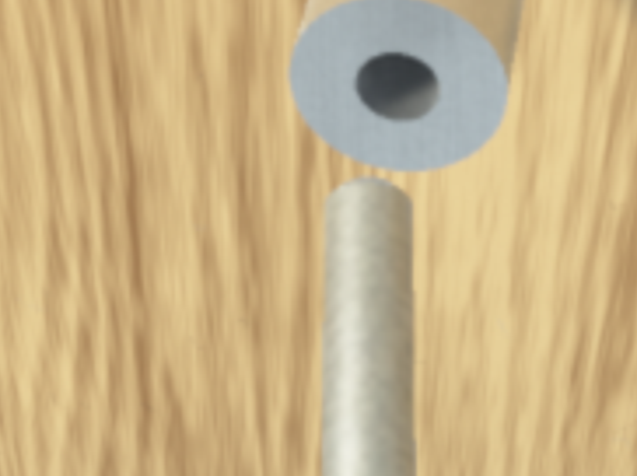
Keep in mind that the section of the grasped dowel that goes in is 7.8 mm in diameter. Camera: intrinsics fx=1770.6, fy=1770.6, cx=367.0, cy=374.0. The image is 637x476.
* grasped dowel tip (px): (368, 190)
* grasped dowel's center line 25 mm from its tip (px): (368, 457)
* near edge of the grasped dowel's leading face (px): (373, 176)
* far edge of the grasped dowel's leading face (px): (363, 204)
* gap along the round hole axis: 13.9 mm
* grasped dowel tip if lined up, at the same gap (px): (374, 186)
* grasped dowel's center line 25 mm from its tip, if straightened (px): (318, 402)
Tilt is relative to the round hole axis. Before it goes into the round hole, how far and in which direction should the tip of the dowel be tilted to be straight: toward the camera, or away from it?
17° away from the camera
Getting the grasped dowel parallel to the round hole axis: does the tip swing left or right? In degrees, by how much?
right, 12 deg
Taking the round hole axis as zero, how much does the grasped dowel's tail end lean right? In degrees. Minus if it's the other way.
12
